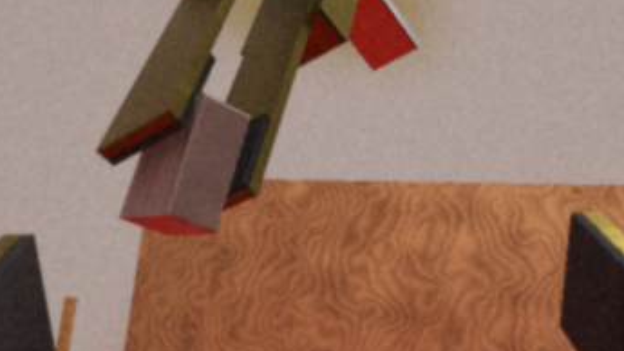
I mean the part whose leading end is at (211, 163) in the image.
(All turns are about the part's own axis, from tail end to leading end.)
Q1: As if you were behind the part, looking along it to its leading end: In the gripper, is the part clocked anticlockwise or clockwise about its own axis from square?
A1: Clockwise
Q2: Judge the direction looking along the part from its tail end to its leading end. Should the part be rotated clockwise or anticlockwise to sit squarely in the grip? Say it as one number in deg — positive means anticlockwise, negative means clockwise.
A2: 18
